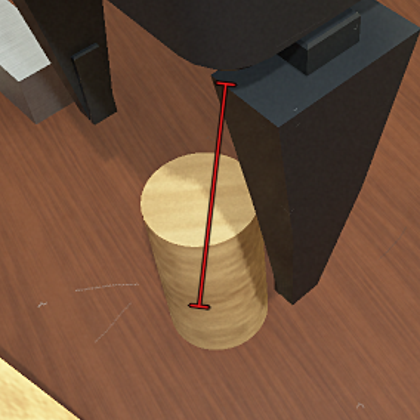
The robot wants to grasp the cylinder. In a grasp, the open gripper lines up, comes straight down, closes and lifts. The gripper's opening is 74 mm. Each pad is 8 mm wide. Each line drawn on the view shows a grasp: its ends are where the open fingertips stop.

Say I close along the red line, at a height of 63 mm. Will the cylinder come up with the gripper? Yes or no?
No
